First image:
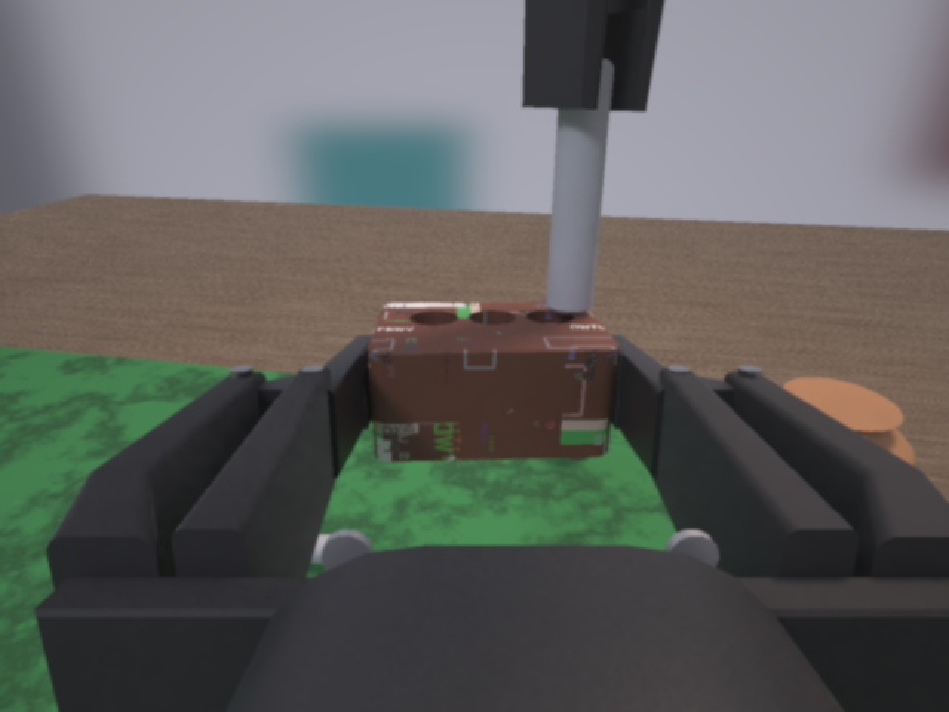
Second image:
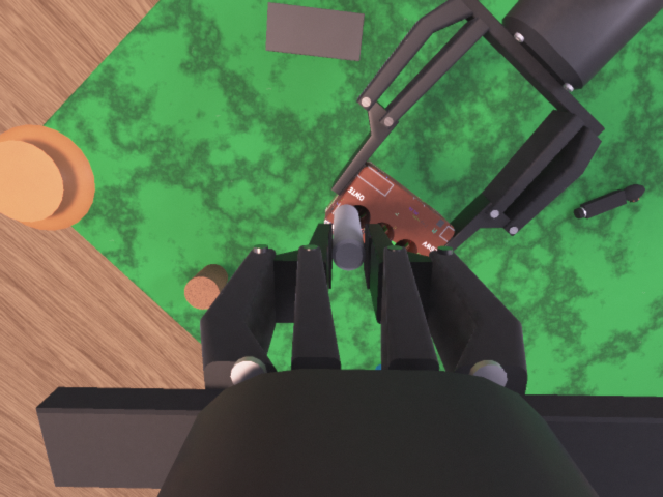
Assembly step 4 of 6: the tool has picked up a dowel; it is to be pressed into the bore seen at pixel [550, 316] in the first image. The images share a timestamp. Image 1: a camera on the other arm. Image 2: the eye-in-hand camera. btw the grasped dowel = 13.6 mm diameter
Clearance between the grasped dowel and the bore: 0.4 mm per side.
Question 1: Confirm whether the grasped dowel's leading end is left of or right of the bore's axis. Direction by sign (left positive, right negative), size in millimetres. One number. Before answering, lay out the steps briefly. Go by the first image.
Tip at [568, 309], bore at [550, 316]
Gap along the axis ≈ 1.3 mm
Pushed straight in, it lands at [568, 313]
Its miss has a component of 18.1 px right
Scale that way ≈ 3.41 px/mm
Offset = 18.1 / 3.41 = 5.3 mm
Final answer: -5.3
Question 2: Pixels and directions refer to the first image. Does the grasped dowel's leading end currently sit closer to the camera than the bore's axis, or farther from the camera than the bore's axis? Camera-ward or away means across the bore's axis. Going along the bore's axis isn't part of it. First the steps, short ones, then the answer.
The first image: tip at [568, 309], bore at [550, 316]
The second image: tip at [346, 215], bore at [357, 217]
Let g be the gap along the axis, d the offset away from the first image's camera, and s the offset to the right in the first image
s ≈ 5.3 mm
In the first image it looks 2.4 mm out along the axis: 0.96 g + 0.29 d = 2.4
In the second image it looks -6.2 mm across the axis (right is positive): -0.85 d - 0.52 s = -6.2
Solving: g = 1.3 mm, d = 4.1 mm
Final answer: farther
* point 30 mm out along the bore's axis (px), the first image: [556, 211]
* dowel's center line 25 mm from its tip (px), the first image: [575, 224]
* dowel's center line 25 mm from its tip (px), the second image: [347, 228]
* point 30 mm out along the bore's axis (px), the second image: [360, 232]
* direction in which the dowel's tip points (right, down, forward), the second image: [0.02, -0.32, 0.95]
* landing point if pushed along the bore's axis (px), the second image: [346, 215]
